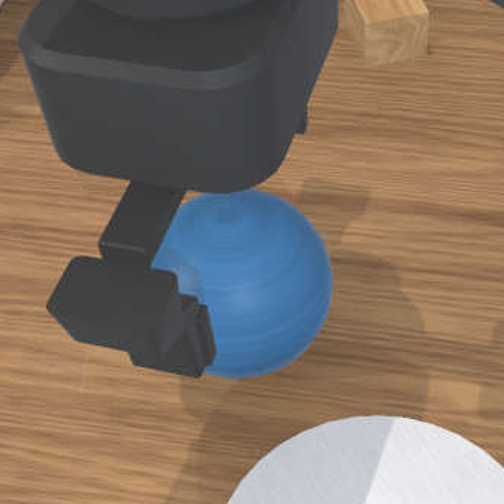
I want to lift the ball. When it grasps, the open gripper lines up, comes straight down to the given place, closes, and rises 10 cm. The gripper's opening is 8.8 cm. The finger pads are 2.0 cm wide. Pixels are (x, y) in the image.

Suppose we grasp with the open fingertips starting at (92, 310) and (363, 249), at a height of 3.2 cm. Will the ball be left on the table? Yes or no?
No
